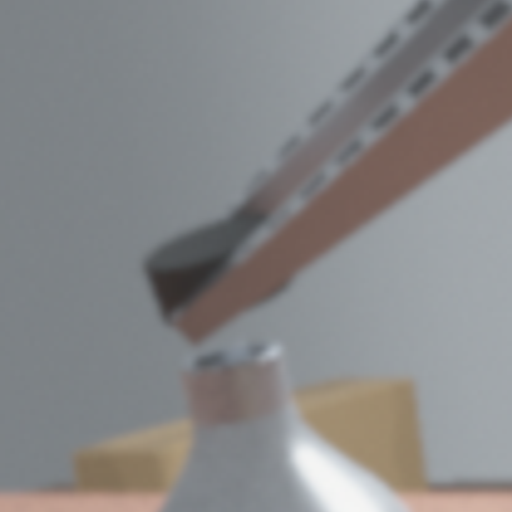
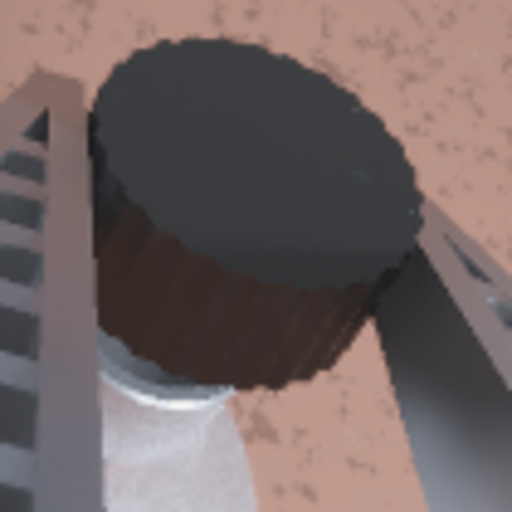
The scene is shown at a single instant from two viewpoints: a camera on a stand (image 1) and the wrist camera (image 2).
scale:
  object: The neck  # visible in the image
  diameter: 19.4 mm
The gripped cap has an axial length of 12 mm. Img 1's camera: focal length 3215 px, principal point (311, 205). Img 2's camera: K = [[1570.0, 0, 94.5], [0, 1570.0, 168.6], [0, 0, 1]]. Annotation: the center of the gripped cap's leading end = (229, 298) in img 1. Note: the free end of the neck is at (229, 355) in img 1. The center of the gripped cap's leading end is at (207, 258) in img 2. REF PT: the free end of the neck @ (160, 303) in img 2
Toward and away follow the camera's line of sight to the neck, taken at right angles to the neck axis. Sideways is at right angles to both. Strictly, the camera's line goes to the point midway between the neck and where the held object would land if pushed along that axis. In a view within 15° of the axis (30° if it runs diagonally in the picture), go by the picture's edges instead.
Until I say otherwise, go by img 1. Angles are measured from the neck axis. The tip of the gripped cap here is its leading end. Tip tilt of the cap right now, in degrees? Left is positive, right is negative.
-7.9°
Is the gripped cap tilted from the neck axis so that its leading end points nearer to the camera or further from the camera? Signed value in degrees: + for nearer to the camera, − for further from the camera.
-5.5
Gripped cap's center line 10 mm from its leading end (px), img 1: (211, 250)
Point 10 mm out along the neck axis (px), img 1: (218, 304)
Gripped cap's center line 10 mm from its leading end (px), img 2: (253, 171)
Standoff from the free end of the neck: 1.07 cm
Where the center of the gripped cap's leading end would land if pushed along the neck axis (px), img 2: (155, 324)
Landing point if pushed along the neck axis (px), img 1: (241, 353)
